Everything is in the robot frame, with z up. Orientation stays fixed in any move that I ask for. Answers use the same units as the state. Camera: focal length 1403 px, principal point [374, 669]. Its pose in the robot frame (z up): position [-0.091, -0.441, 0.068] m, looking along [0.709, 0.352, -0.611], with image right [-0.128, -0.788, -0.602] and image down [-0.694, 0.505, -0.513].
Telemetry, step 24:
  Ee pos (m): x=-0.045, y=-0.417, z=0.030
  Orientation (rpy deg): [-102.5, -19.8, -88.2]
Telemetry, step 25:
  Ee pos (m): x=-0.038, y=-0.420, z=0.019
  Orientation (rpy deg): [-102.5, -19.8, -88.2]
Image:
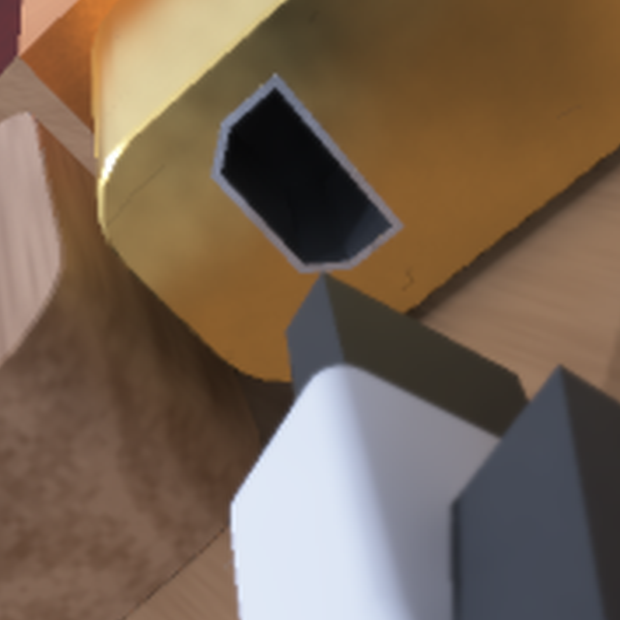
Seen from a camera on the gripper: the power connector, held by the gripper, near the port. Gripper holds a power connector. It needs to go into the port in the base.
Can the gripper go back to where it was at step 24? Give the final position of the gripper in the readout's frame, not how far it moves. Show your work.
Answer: Now at x=-0.038, y=-0.420, z=0.019
Move by x=-0.007, y=0.003, z=0.011
x: -0.038 - 0.007 = -0.045
y: -0.420 + 0.003 = -0.417
z: 0.019 + 0.011 = 0.030
Answer: x=-0.045, y=-0.417, z=0.030
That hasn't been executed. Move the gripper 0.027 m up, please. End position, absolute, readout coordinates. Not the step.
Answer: x=-0.038, y=-0.420, z=0.046
